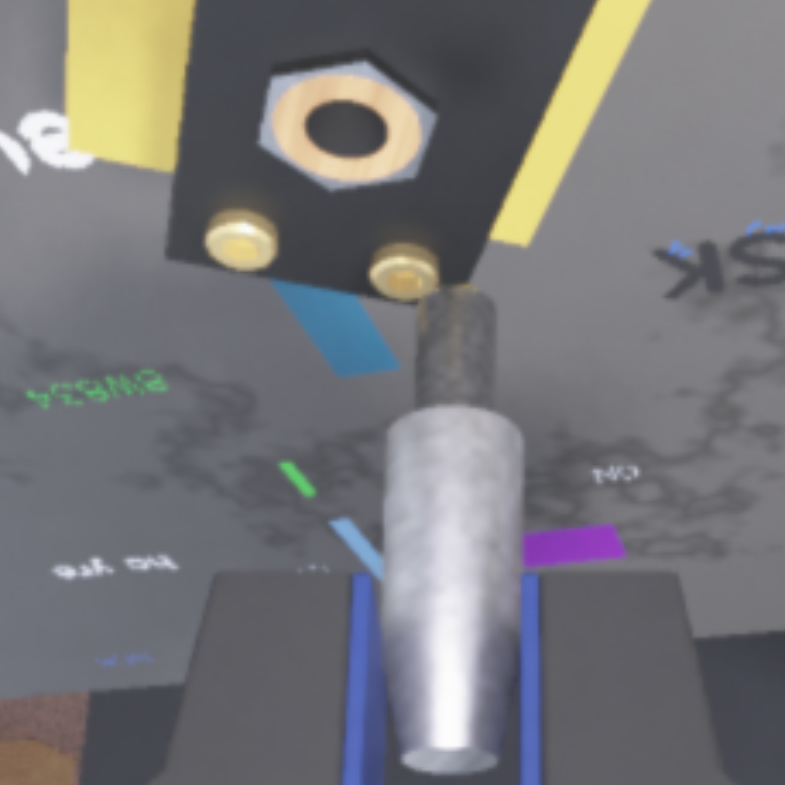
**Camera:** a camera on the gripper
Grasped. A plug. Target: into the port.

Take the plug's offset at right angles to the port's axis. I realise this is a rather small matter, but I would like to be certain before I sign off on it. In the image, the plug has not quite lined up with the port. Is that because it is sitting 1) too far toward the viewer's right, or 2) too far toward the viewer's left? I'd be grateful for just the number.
1
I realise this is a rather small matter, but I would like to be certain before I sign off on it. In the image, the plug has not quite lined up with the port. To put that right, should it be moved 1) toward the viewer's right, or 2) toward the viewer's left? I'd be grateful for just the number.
2
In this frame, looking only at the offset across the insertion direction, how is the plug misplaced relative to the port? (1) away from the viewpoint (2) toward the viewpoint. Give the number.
1
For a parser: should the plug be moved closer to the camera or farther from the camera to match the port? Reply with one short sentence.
It should be moved closer to the camera.
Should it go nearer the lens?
Yes
